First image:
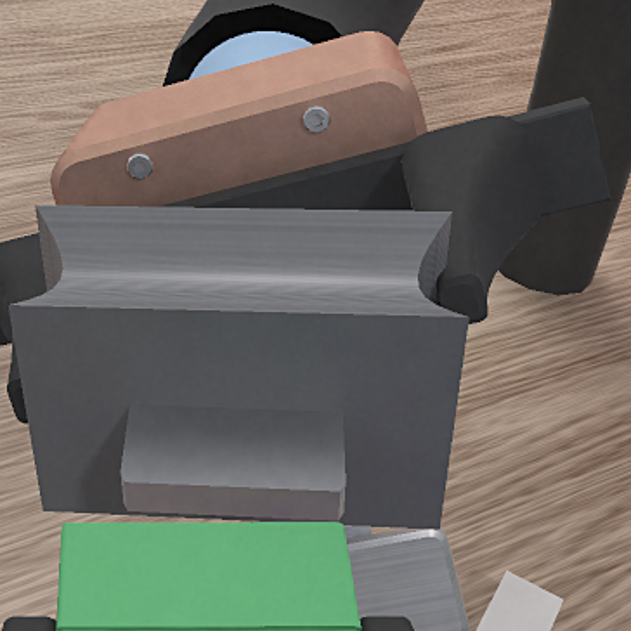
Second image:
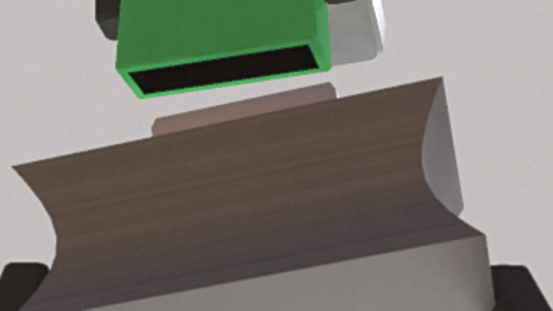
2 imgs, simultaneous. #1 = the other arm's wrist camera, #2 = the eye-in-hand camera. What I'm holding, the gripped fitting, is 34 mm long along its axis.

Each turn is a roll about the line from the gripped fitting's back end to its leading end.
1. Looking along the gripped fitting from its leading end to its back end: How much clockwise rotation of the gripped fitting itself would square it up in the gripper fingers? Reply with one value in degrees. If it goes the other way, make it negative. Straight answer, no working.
-15
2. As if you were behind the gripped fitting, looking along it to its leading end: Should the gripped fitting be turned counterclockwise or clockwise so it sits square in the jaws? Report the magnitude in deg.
clockwise, 15 degrees
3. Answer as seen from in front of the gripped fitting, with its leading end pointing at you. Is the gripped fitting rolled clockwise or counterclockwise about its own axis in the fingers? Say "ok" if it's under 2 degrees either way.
clockwise
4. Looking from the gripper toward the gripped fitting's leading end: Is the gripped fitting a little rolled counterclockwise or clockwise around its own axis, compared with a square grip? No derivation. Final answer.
counterclockwise
